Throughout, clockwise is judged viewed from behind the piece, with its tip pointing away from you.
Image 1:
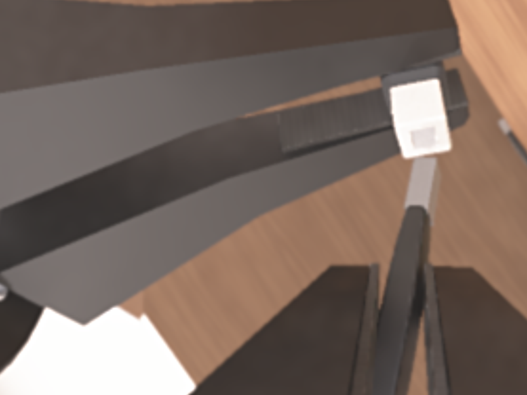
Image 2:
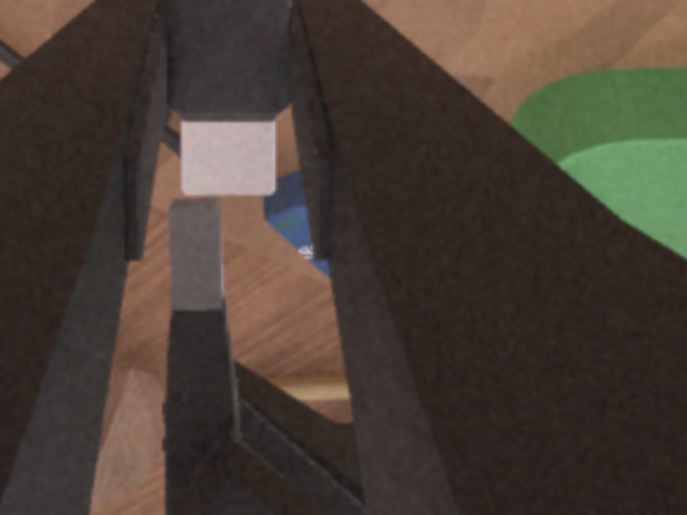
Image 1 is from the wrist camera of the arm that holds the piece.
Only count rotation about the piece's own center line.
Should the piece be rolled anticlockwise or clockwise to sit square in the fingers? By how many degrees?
Clockwise, 12°

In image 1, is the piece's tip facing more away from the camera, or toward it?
Away

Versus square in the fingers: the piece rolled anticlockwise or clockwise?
Anticlockwise
